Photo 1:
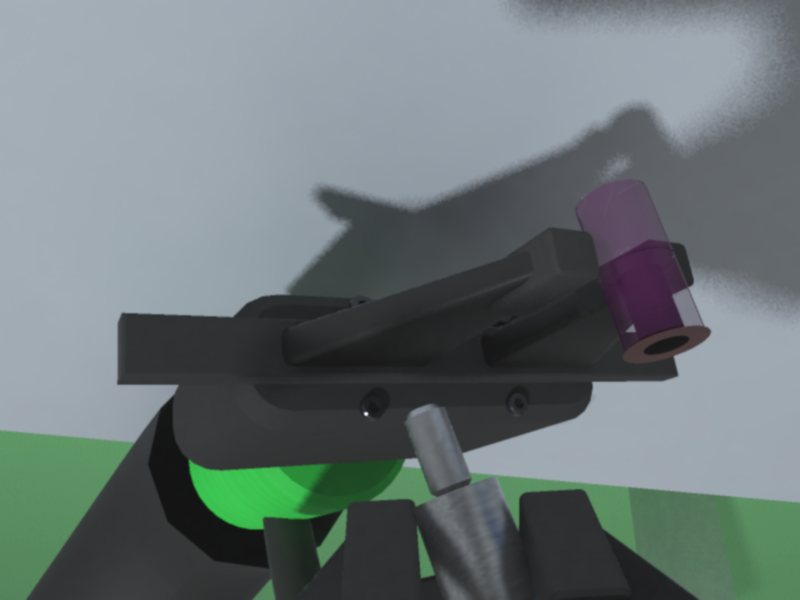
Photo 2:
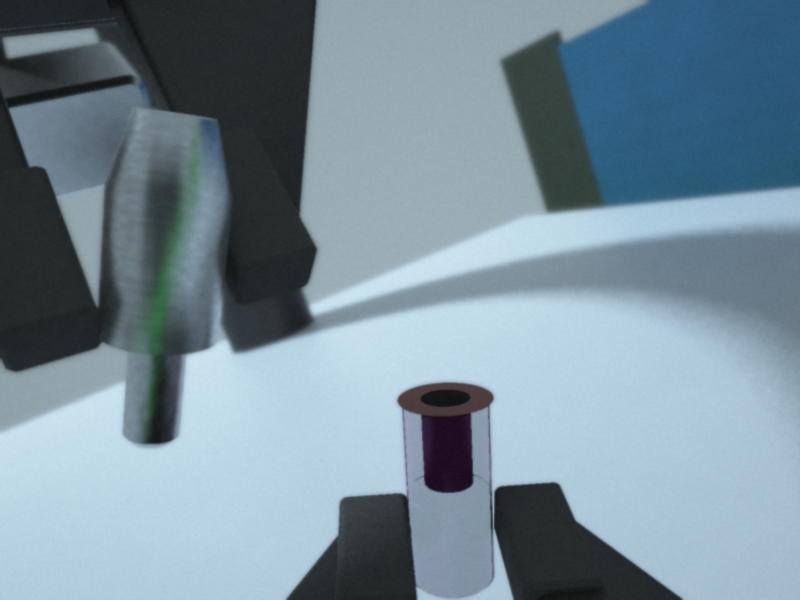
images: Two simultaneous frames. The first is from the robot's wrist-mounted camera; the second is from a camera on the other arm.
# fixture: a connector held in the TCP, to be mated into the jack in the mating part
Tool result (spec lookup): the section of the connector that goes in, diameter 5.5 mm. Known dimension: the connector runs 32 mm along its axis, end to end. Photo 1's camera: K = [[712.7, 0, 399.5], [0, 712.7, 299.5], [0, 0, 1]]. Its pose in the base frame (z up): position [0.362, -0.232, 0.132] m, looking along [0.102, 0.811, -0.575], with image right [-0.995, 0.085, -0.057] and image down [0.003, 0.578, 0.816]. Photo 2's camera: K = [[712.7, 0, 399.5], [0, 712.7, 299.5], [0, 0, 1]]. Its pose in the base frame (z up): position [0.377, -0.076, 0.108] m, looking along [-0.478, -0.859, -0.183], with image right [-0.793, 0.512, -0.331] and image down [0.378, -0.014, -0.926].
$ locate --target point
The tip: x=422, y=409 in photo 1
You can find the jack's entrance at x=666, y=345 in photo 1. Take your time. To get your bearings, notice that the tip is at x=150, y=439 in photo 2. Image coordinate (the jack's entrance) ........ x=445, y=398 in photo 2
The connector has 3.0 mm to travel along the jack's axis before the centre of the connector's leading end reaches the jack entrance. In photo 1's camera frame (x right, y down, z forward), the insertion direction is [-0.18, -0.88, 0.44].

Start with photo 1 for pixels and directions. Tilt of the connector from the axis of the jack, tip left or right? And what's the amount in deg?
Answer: Left, 7°

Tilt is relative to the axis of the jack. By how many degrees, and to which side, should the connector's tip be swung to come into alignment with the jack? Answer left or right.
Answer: 7 degrees, right

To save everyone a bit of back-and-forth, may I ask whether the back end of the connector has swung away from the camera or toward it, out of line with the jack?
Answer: Away

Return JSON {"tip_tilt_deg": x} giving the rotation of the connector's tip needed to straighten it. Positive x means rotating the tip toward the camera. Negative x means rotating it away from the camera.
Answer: {"tip_tilt_deg": -9}

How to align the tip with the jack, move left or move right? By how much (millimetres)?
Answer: Right, 33 mm

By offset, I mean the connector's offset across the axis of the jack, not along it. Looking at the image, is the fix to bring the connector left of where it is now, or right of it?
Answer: The fix is to bring it right.

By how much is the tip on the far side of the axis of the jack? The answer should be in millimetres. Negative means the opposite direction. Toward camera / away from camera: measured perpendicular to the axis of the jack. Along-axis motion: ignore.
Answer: -10
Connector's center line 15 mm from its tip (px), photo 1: x=466, y=524
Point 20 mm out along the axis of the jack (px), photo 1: x=723, y=493
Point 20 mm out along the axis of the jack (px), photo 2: x=438, y=235
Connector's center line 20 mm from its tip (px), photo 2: x=165, y=244
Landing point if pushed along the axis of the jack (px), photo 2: x=154, y=467
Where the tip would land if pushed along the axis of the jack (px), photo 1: x=417, y=387
